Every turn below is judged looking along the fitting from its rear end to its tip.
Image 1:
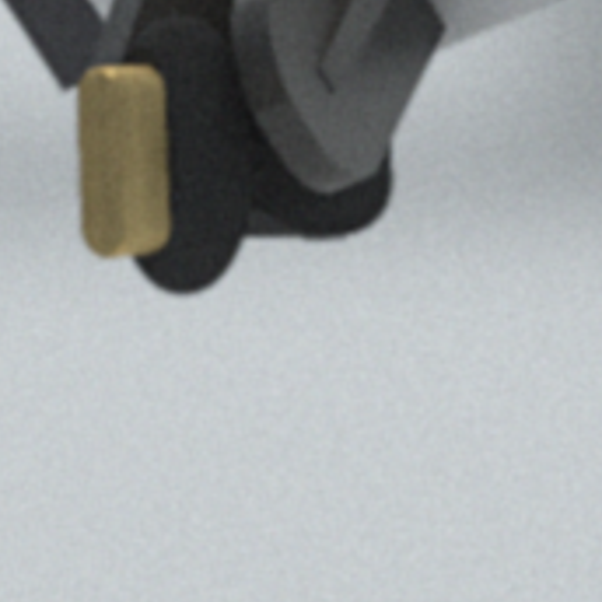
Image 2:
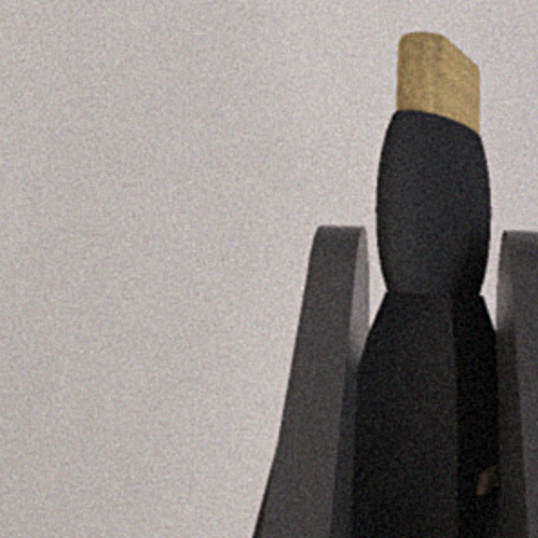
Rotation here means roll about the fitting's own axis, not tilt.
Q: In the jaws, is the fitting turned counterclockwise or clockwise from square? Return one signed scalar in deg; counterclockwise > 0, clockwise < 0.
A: 19
